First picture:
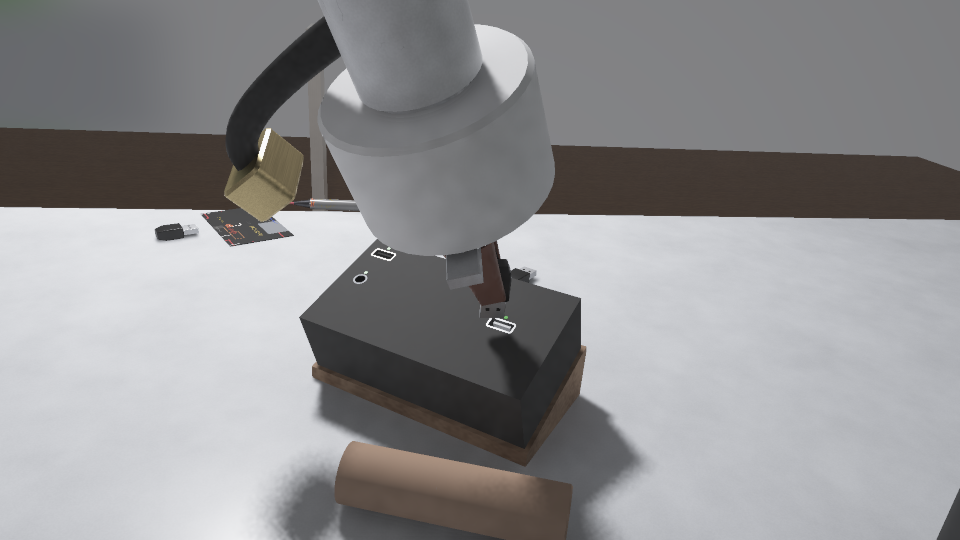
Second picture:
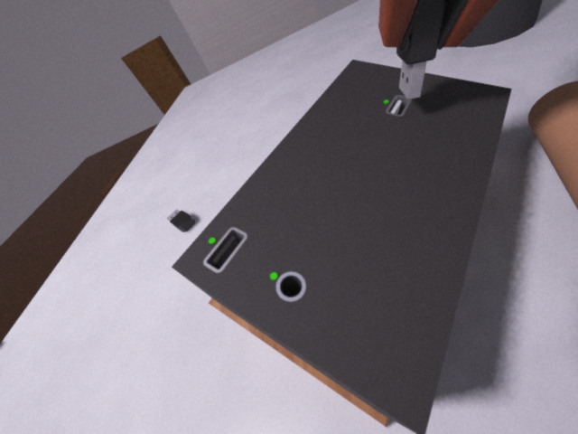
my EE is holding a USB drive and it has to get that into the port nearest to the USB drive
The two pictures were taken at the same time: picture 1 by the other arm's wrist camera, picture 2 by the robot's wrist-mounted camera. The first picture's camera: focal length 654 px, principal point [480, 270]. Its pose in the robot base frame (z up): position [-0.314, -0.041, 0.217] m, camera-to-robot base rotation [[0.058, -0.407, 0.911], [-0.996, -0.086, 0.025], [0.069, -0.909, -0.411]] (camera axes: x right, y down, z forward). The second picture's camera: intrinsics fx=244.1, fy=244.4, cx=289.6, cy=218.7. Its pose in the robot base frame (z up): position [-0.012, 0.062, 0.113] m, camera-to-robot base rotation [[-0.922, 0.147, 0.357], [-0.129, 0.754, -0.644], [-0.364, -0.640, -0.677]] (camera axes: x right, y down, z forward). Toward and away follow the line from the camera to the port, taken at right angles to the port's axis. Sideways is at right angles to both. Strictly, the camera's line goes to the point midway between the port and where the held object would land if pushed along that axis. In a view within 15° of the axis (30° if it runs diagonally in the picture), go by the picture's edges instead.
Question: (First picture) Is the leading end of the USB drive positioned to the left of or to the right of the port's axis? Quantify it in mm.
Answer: 4 mm left

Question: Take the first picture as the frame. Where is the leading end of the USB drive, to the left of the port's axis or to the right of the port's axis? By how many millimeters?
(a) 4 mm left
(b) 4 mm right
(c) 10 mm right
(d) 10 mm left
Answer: a

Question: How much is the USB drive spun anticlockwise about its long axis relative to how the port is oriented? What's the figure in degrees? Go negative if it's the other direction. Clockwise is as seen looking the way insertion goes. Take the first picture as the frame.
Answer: 31.1

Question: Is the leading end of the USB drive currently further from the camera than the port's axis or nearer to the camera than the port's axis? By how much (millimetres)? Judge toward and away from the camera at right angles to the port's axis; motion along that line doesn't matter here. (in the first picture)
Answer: 1 mm nearer

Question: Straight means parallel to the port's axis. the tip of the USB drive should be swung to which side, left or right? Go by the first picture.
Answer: right

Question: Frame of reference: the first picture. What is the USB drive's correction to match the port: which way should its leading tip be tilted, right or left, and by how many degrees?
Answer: Right, 10.2 degrees

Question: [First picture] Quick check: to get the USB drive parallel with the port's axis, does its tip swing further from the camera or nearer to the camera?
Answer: further

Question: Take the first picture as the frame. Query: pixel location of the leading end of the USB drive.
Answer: [491, 315]

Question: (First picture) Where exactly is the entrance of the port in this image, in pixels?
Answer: [501, 325]

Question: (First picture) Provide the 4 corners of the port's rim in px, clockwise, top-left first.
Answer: [492, 317], [514, 325], [510, 332], [487, 324]

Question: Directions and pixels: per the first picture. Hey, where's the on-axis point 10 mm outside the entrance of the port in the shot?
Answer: [499, 310]

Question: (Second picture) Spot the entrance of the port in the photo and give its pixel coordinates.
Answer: [399, 105]

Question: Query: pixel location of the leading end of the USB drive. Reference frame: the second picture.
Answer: [409, 92]

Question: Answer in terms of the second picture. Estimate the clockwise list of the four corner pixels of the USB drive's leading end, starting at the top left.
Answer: [398, 87], [410, 85], [420, 97], [407, 99]

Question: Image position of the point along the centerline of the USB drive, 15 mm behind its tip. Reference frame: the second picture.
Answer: [415, 46]

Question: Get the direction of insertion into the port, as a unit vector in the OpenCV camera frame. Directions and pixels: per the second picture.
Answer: [0.09, 0.54, 0.84]

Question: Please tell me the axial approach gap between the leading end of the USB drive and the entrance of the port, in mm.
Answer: 8

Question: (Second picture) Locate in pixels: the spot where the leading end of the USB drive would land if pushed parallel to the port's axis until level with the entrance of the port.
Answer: [402, 111]

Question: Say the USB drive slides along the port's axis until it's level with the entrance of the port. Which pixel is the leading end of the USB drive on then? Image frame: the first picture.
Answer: [492, 326]
